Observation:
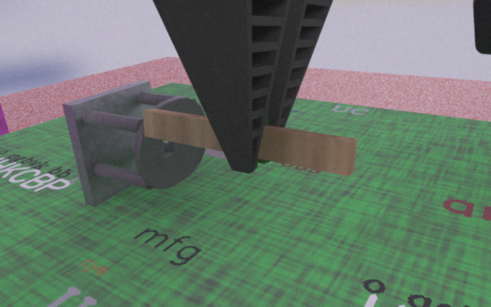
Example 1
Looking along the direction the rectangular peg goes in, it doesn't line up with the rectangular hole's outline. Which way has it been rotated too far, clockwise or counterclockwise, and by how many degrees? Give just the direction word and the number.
clockwise 6.2
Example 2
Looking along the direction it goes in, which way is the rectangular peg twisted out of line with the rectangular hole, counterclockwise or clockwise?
It's twisted 6.2° clockwise out of line.
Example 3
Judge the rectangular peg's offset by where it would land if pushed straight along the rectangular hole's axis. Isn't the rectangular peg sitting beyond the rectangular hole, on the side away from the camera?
No
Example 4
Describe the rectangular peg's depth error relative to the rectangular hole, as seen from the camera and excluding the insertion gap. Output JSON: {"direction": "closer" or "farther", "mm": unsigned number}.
{"direction": "closer", "mm": 18}
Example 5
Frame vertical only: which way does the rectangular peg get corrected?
Toward the bottom
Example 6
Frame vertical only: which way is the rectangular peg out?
Toward the top
